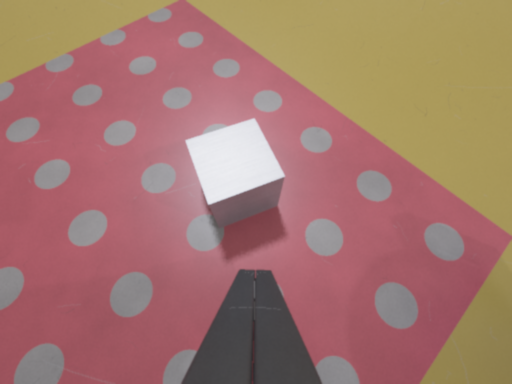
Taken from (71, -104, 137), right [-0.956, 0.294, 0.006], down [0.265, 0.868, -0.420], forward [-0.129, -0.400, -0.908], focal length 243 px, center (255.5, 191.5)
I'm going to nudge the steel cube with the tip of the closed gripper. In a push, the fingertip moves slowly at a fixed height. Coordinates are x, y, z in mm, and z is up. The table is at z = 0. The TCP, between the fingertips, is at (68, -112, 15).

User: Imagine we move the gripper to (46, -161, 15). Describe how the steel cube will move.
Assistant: It slides, and turns counterclockwise by about 30° (seen from above).

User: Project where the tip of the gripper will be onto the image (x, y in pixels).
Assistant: (268, 182)

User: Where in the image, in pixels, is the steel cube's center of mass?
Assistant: (236, 176)

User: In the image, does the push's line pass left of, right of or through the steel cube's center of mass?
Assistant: Right of it
